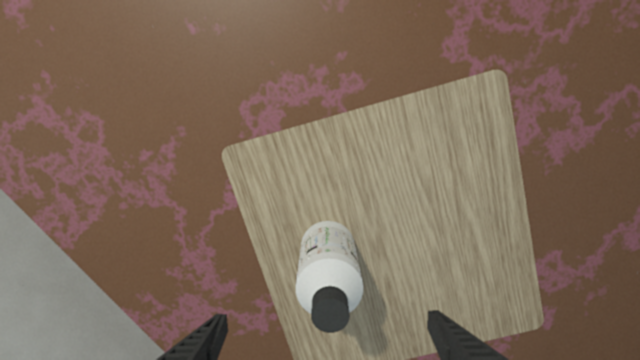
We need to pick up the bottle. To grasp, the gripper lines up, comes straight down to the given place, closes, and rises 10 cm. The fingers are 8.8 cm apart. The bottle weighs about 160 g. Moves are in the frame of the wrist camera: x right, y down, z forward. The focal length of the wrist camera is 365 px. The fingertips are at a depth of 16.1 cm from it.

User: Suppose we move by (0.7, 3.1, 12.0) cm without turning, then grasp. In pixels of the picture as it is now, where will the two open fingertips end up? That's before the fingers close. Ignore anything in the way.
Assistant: (276, 301) and (390, 299)

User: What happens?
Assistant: It's held firmly, and lifts cleanly.

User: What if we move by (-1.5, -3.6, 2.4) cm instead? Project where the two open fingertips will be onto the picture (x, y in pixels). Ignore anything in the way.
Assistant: (210, 234) and (384, 230)

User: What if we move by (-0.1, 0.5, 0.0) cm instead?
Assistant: (226, 332) and (425, 329)
